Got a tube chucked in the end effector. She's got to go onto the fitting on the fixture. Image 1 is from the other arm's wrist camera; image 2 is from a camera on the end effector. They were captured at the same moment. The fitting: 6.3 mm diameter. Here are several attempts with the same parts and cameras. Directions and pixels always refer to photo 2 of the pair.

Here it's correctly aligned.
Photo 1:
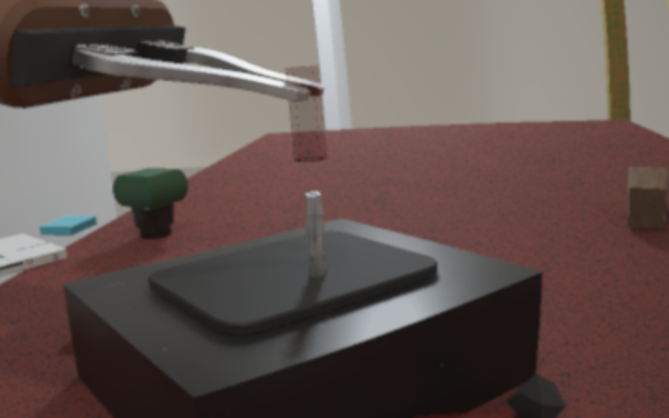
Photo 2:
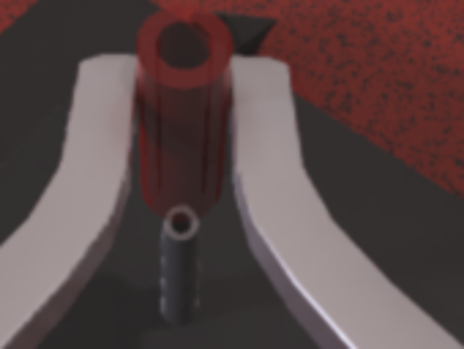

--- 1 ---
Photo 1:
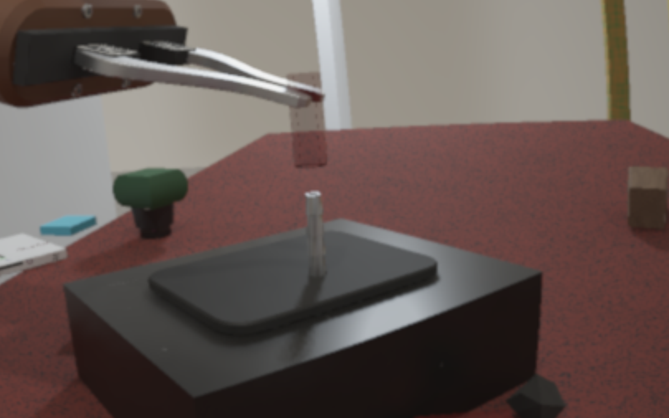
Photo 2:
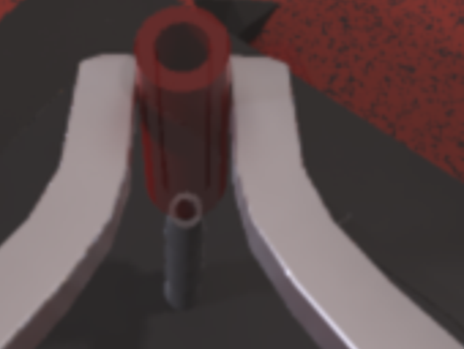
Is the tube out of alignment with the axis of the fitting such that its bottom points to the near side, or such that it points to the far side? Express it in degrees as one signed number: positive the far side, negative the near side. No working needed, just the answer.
0.0
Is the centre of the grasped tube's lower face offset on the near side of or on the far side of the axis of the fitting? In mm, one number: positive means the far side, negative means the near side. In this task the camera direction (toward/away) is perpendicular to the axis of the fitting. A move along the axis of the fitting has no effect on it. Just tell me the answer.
-0.1
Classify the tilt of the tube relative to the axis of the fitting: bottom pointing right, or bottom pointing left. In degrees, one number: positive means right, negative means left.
1.5
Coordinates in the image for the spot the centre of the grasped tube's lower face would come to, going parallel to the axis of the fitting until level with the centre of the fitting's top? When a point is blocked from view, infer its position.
[185, 210]

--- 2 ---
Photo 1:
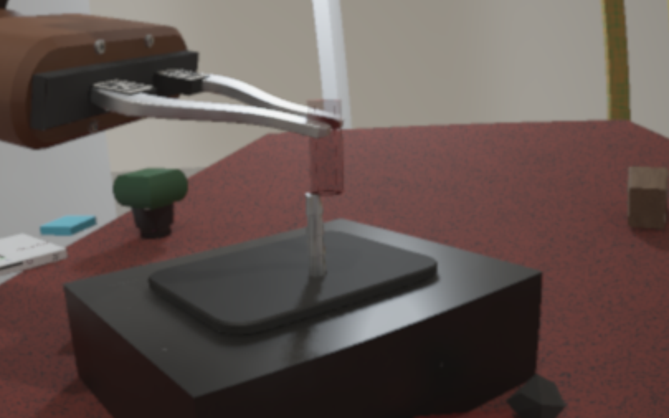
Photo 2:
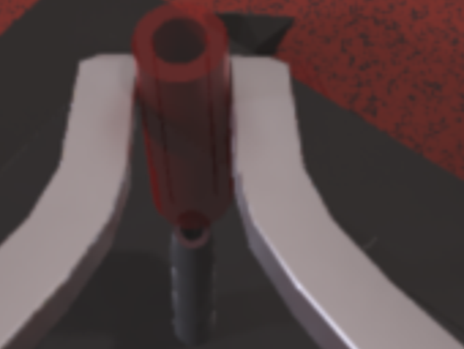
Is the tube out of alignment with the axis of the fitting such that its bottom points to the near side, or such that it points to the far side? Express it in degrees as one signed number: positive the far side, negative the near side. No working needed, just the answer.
-1.7
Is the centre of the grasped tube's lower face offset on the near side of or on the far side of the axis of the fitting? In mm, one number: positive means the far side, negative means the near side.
5.2
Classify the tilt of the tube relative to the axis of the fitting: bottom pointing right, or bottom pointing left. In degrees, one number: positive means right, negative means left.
2.2
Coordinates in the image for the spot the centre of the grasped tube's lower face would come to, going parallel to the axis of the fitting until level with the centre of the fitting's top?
[193, 189]
